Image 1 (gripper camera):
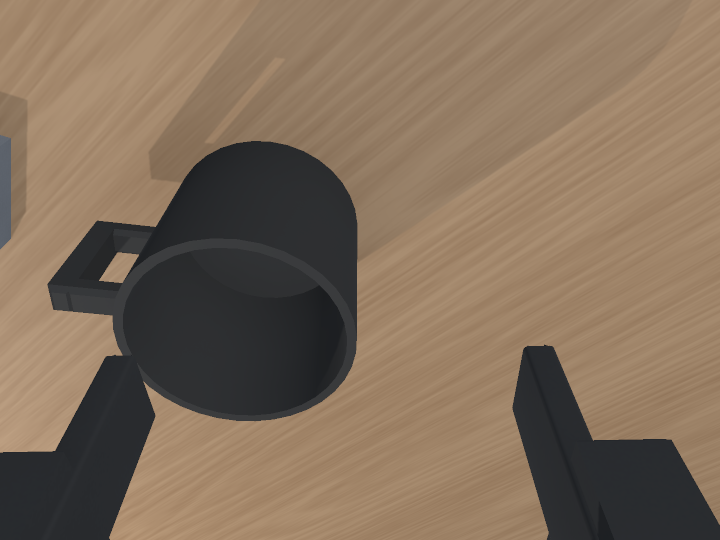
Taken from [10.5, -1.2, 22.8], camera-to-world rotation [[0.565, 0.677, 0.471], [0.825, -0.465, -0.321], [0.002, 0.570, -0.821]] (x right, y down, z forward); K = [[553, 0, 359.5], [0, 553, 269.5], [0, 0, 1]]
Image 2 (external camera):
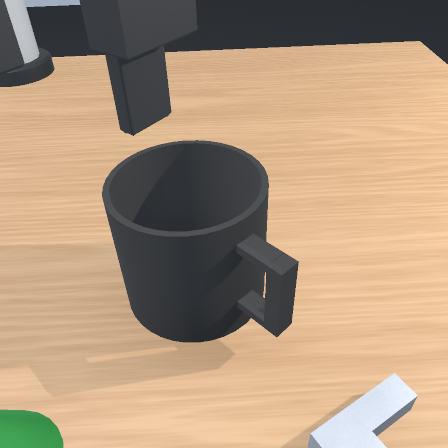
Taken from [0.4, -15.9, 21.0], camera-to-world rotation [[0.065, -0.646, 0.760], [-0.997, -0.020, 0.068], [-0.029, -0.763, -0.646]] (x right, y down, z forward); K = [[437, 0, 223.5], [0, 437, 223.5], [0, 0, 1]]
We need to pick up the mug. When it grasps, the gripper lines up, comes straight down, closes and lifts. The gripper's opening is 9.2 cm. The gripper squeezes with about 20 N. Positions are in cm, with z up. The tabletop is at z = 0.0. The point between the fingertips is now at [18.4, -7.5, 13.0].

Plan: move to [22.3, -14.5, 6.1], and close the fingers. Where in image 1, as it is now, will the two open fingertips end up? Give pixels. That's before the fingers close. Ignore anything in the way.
[152, 381] and [367, 376]

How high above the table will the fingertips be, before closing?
6.1 cm

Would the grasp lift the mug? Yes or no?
No

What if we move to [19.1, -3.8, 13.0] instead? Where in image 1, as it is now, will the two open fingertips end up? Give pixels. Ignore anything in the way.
[279, 337] and [672, 328]

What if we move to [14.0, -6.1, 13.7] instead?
[16, 248] and [489, 236]

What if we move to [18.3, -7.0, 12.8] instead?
[161, 365] and [529, 357]

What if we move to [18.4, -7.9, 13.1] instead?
[136, 391] and [502, 383]

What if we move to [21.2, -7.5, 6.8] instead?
[258, 302] and [509, 296]

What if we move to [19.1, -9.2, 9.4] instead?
[163, 334] and [451, 327]

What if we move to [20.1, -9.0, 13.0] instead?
[157, 440] and [494, 433]

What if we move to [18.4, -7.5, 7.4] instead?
[200, 260] and [476, 253]
